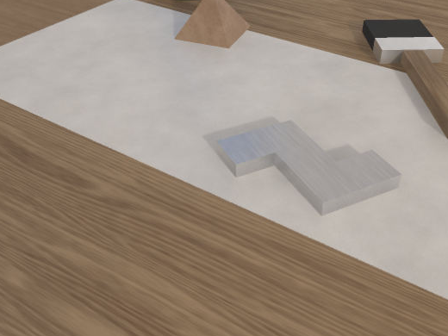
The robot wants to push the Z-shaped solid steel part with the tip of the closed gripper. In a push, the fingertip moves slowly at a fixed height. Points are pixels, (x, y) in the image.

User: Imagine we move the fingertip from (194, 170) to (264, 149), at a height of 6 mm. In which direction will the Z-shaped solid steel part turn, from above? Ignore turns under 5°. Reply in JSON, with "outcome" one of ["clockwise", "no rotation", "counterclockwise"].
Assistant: {"outcome": "clockwise"}
